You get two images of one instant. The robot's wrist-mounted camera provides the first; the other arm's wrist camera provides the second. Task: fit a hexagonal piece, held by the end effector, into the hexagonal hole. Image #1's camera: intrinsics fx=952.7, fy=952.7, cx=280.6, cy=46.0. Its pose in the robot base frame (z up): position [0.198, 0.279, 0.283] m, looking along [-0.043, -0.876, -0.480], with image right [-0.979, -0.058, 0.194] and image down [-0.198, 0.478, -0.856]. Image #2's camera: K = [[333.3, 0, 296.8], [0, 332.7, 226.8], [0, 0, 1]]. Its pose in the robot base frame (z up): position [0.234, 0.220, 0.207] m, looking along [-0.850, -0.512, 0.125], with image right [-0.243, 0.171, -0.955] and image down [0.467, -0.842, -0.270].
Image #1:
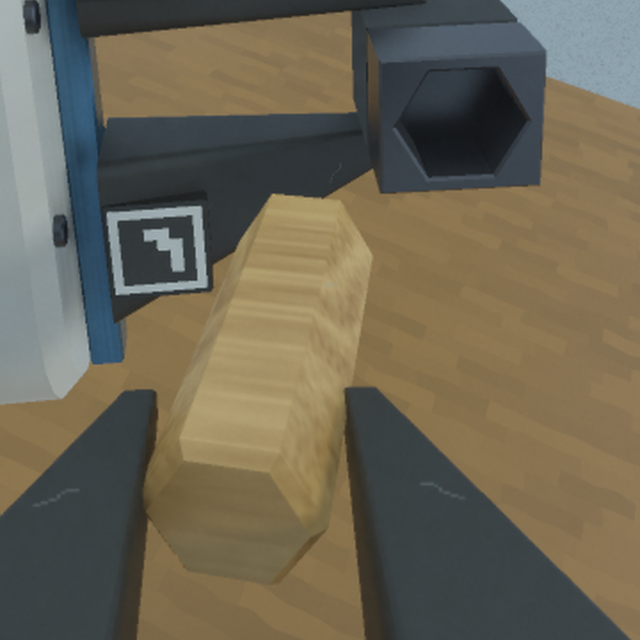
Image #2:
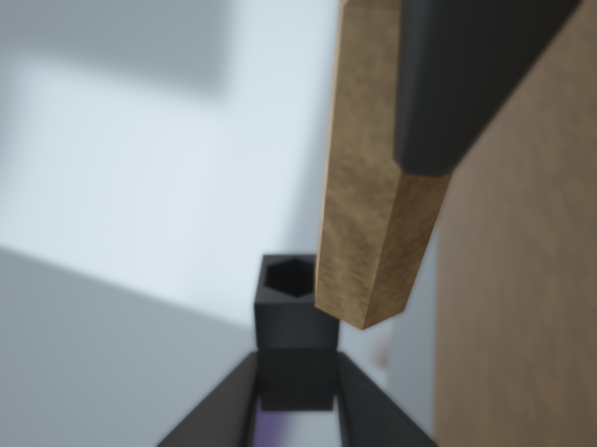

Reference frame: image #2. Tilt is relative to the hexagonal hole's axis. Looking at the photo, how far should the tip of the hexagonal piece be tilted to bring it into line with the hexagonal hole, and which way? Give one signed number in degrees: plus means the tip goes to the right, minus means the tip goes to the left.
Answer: 3°

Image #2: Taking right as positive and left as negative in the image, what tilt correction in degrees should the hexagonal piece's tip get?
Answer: 3°

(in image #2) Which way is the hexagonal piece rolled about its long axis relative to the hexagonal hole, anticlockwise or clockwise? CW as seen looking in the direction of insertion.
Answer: Clockwise

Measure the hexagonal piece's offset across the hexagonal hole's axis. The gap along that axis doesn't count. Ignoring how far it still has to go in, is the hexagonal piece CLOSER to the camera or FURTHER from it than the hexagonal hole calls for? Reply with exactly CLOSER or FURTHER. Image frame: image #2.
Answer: CLOSER

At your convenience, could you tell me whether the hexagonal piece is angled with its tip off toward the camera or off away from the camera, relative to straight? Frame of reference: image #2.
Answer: Away
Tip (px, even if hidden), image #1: [306, 243]
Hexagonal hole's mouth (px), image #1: [462, 125]
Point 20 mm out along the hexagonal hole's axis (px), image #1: [497, 190]
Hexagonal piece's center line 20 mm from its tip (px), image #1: [279, 338]
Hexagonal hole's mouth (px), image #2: [297, 275]
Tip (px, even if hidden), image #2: [356, 294]
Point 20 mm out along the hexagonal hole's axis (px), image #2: [297, 204]
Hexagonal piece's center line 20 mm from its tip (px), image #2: [374, 204]
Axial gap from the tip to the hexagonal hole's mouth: 11.1 mm
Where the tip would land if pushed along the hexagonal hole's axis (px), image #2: [352, 339]
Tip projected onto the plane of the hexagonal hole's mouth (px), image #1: [302, 203]

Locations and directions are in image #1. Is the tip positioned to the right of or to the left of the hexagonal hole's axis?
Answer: Left

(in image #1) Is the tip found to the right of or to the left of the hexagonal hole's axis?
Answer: Left

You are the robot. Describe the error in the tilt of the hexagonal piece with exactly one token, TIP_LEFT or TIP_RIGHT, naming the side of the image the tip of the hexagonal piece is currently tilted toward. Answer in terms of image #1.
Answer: TIP_RIGHT

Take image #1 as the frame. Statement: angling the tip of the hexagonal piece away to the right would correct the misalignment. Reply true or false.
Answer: false
